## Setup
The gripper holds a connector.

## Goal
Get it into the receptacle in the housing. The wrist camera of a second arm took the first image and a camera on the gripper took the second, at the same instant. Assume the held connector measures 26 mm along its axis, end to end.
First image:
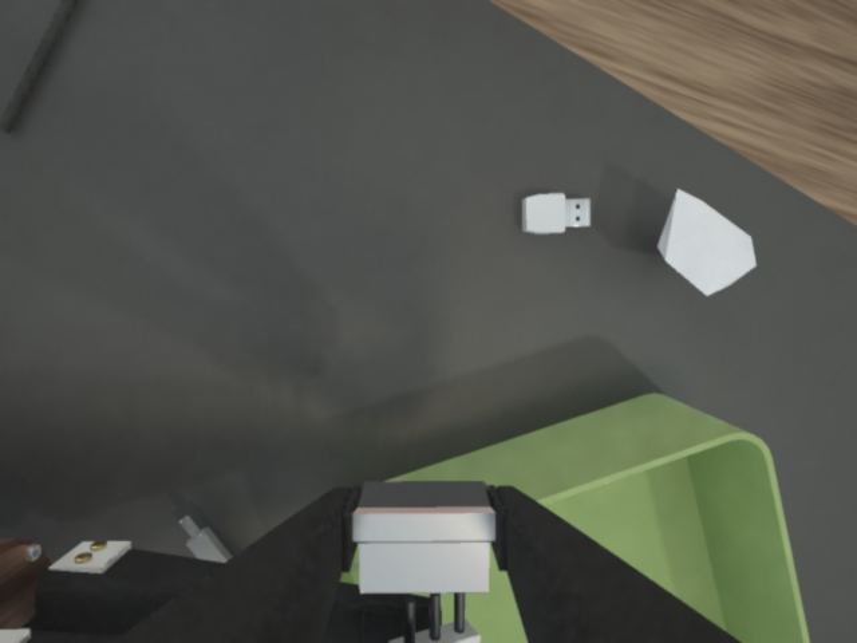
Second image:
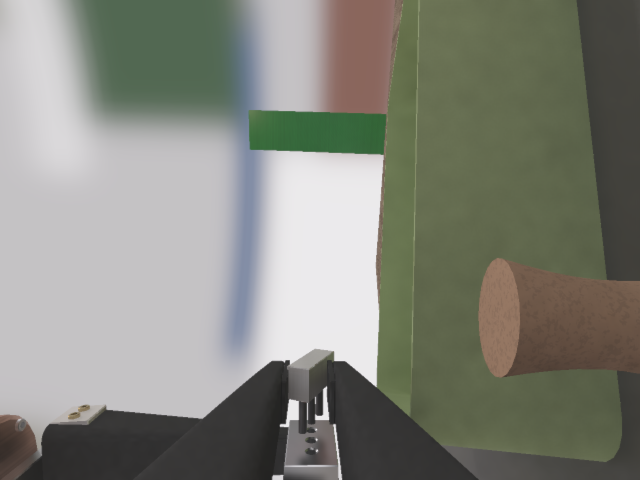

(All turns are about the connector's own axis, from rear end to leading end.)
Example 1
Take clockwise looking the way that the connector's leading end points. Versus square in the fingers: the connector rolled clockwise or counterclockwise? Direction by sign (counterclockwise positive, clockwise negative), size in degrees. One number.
-25
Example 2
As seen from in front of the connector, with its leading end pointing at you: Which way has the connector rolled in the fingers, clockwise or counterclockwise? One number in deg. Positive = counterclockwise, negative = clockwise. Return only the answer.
+25
